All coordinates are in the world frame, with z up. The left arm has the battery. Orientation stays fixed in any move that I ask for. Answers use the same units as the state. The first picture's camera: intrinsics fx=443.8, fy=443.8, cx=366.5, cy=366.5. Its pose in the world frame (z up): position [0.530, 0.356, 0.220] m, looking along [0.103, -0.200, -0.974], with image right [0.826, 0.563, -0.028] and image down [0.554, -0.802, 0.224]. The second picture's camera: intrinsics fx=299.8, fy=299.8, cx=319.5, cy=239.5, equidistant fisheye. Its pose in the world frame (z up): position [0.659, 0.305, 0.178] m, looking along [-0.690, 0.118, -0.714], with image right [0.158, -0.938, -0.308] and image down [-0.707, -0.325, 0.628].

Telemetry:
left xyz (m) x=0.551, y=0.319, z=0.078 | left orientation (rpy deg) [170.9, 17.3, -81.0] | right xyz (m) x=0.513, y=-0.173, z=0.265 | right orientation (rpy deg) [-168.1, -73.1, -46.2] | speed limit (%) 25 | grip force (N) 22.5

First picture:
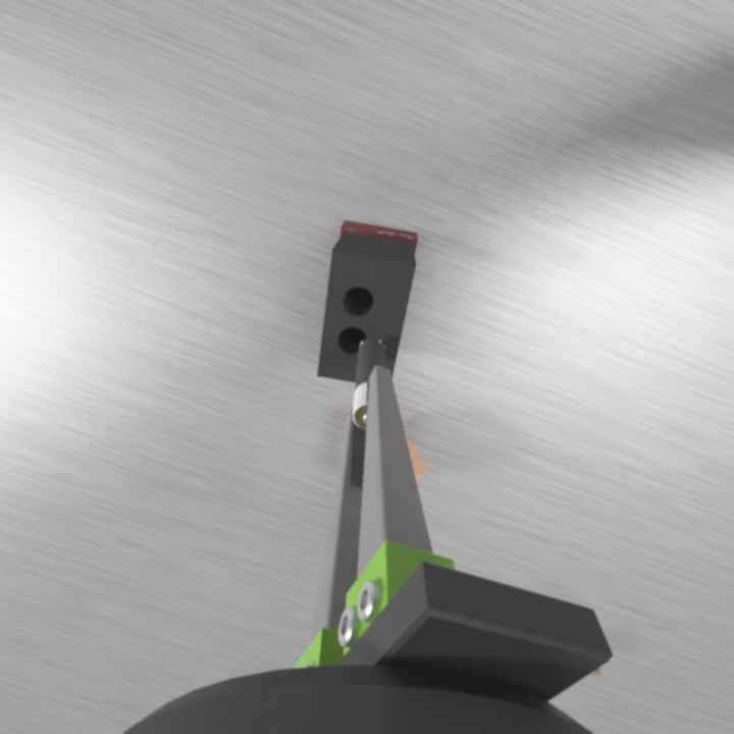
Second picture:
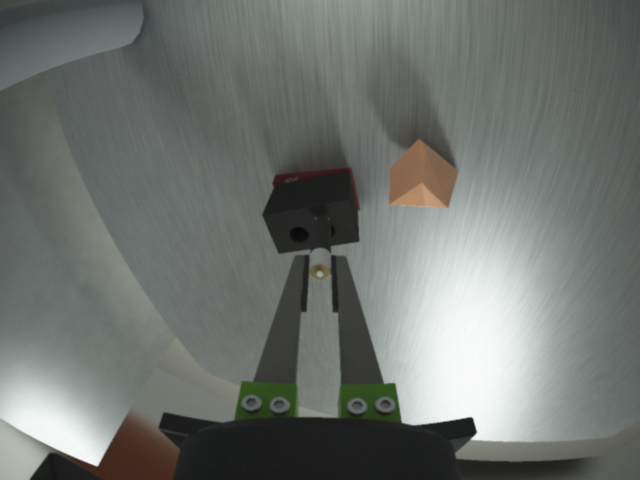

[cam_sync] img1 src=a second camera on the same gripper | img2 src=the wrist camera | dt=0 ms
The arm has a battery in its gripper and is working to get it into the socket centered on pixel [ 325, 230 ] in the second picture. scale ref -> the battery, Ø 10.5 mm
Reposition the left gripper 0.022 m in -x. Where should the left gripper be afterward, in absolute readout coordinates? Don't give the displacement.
x=0.529, y=0.319, z=0.078

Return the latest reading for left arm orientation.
[170.9, 17.3, -81.0]

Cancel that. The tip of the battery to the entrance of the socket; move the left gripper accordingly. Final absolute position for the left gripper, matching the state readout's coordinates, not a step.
x=0.543, y=0.317, z=0.074
